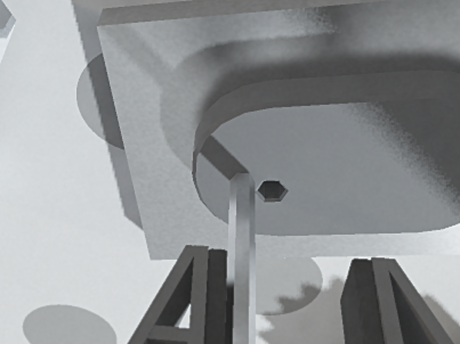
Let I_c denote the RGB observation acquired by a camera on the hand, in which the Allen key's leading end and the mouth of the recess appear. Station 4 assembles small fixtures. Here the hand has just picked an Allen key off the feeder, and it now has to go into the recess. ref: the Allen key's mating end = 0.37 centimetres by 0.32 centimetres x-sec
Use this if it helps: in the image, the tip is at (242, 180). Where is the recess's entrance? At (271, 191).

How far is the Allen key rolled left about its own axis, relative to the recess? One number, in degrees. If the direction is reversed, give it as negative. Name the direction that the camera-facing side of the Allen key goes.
-8.0
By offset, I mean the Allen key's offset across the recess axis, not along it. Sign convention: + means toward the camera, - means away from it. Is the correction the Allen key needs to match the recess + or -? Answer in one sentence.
The correction is -.
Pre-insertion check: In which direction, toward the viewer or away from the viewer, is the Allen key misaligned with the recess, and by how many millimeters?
Toward the viewer, 2.4 mm
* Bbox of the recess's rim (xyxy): [258, 182, 284, 200]
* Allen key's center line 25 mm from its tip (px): (240, 316)
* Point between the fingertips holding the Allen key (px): (285, 273)
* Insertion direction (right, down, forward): [0.12, -0.63, 0.77]
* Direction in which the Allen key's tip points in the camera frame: [0.12, -0.63, 0.77]
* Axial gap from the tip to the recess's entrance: 0.2 mm
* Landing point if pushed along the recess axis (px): (242, 179)
